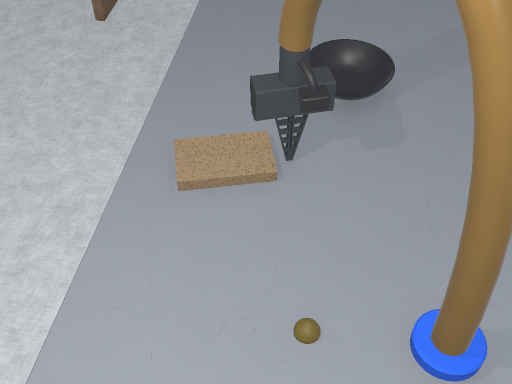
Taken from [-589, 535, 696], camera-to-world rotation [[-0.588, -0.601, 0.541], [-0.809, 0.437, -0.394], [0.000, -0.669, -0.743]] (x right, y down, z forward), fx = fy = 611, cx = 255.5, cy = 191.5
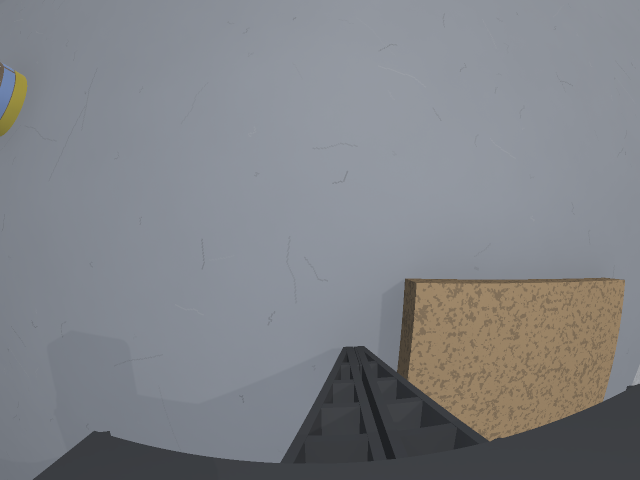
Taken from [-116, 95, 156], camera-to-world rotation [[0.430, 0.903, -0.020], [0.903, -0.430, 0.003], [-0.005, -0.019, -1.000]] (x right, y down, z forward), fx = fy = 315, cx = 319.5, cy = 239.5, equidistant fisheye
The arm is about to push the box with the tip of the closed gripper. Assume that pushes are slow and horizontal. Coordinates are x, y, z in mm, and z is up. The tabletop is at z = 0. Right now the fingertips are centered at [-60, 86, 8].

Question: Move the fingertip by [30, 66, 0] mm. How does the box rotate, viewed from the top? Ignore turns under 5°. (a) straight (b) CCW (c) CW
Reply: c

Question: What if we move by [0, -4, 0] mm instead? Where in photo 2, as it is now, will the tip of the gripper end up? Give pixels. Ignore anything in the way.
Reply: [346, 358]

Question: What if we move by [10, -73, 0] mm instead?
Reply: [235, 419]
